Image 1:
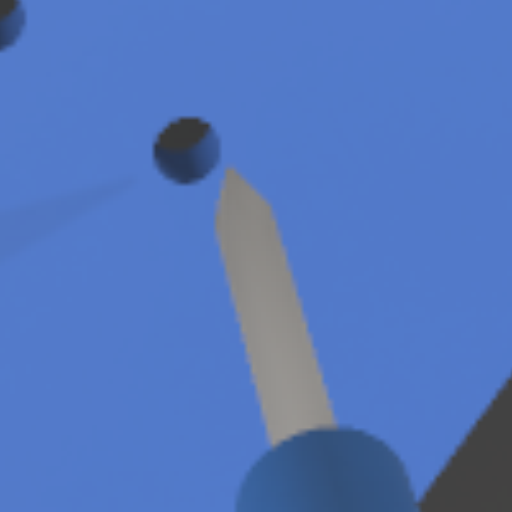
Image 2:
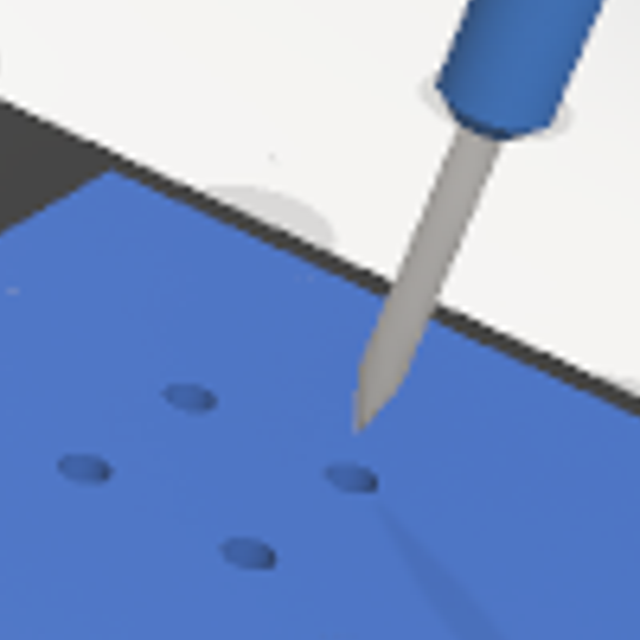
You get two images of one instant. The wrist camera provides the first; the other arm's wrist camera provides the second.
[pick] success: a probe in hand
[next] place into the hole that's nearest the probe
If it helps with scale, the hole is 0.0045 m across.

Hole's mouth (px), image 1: [187, 150]
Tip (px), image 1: [230, 170]
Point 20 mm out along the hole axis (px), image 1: [227, 299]
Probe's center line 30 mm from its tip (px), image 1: [318, 488]
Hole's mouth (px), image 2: [351, 478]
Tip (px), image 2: [357, 431]
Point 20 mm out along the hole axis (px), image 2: [404, 271]
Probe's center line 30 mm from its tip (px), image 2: [487, 116]
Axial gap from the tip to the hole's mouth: 3.1 mm
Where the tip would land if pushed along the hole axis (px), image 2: [349, 462]
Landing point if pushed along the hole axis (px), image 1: [223, 149]
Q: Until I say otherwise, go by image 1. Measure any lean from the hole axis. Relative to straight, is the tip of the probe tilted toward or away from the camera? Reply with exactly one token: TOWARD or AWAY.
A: TOWARD
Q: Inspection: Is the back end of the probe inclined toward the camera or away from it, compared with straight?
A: The back end is inclined 8° away from the camera.
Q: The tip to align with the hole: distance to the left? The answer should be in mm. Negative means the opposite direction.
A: +2.3
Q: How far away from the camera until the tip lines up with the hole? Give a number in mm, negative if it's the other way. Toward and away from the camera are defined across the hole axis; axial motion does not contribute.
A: -0.7
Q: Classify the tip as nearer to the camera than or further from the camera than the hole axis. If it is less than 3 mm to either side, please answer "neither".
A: neither
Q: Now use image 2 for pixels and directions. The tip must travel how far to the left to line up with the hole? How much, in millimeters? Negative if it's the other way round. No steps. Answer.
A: -0.5
